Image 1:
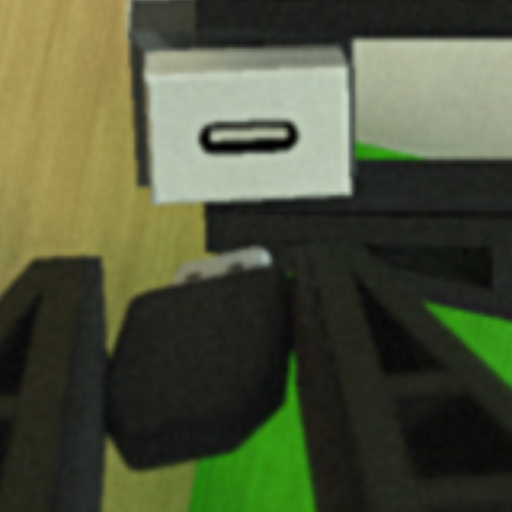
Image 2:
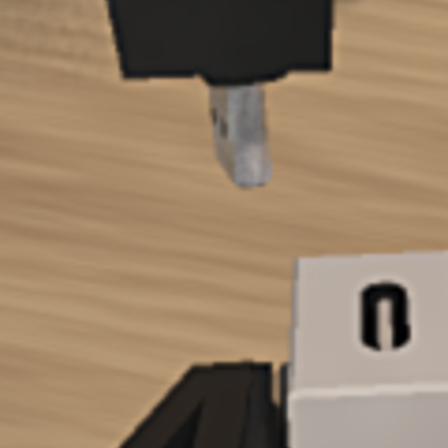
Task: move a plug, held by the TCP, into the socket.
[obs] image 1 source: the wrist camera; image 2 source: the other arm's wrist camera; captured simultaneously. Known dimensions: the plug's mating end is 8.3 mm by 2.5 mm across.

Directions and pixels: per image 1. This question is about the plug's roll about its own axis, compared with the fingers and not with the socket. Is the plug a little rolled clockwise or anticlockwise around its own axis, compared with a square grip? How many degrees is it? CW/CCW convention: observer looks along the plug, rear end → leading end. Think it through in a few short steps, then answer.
Across its leading end, its midline runs from (176, 278) to (269, 257)
Square in the fingers, that would run from (174, 267) to (271, 268)
So it's rolled about 14° anticlockwise
Answer: Anticlockwise, 14°
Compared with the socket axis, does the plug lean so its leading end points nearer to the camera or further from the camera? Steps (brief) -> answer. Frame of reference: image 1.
Leading end at (222, 267)
20 mm back along its center line: (194, 384)
If it were straight, that would be at (231, 374)
The difference has a component of 7.4 px further from the camera
At about 12.58 px/mm, that's 7.4 / 12.58 = 0.6 mm
Its rear end leans asin(0.6 / 20) = 2° that way, so its leading end points nearer to the camera
Answer: Nearer
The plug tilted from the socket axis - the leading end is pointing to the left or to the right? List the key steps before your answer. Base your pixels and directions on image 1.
Leading end at (222, 267)
20 mm back along its center line: (194, 384)
If it were straight, that would be at (231, 374)
The difference has a component of 38.4 px to the left
At about 13.79 px/mm, that's 38.4 / 13.79 = 2.8 mm
Its rear end leans asin(2.8 / 20) = 8° that way, so its leading end points to the right
Answer: Right
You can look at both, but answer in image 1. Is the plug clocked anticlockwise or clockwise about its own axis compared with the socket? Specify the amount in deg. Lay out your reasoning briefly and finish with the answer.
Across its leading end, its midline runs from (176, 278) to (269, 257)
Matched to the socket, that would run from (174, 267) to (271, 268)
So it's rolled about 14° anticlockwise
Answer: Anticlockwise, 14°
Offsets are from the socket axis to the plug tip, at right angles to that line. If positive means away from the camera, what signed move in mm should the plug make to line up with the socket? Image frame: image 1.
-8.1 mm
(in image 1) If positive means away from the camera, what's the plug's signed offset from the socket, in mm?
+8.1 mm
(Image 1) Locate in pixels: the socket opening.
(248, 137)
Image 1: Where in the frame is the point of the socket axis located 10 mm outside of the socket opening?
(254, 175)
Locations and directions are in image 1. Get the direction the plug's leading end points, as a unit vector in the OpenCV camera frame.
[0.07, -0.30, 0.95]
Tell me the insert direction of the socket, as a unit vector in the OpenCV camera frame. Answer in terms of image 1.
[-0.07, -0.26, 0.96]
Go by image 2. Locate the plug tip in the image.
(244, 170)
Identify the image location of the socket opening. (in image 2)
(384, 315)
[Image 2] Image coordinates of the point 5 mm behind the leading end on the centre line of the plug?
(236, 92)
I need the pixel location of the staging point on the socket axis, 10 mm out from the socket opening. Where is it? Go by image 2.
(378, 171)
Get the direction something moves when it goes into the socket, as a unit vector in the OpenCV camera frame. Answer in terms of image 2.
[0.02, 0.91, 0.42]
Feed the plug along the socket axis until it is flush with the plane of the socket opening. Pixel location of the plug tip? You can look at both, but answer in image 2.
(253, 299)
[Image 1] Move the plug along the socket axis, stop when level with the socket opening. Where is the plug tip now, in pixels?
(219, 227)
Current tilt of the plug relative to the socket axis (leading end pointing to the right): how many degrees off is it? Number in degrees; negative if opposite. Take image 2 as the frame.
2
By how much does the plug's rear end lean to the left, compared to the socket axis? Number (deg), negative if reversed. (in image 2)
2
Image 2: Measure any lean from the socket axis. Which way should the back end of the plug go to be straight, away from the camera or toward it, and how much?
Toward the camera, 8 degrees.
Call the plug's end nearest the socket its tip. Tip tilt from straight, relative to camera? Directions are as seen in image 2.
8° toward the camera.
